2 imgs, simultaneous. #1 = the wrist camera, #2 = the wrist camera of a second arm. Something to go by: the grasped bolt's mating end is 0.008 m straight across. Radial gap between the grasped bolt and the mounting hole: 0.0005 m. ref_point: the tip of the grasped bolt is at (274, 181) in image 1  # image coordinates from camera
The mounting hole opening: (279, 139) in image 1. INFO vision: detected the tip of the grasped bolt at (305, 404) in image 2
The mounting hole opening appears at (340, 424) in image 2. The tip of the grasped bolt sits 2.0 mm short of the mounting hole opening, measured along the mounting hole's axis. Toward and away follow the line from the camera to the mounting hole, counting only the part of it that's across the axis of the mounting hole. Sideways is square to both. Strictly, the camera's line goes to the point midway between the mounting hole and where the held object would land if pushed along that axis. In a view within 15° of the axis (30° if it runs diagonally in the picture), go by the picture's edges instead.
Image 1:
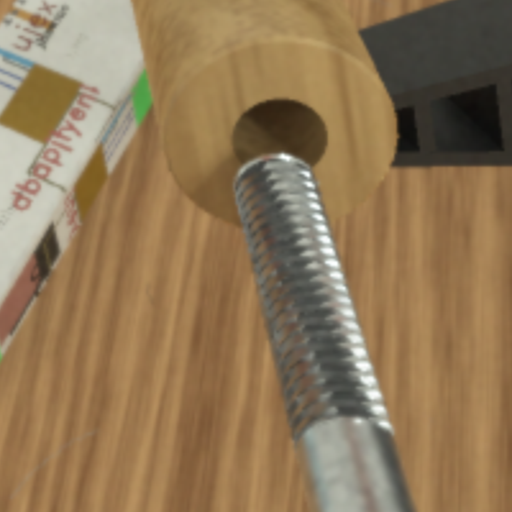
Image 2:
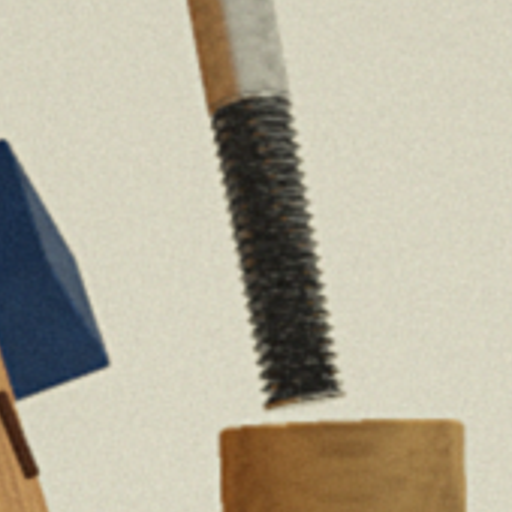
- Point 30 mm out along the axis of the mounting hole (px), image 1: (362, 381)
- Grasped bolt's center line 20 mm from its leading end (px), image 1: (323, 366)
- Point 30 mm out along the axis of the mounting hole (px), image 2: (330, 89)
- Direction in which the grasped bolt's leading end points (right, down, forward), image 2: [0.18, 0.98, 0.00]
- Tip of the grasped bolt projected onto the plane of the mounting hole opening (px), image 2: (305, 426)
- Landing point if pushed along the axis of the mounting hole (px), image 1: (269, 168)

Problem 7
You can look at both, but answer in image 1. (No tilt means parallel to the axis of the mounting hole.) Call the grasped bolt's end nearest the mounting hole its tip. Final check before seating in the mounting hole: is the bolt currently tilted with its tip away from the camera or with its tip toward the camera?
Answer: It is tilted with its tip 8° toward the camera.

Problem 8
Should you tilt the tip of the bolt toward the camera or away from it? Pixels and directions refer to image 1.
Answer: away

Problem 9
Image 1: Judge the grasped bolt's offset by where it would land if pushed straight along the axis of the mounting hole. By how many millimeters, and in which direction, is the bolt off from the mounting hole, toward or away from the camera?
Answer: 3 mm away from the camera

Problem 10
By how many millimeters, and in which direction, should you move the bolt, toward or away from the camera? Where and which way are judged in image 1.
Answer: 3 mm toward the camera
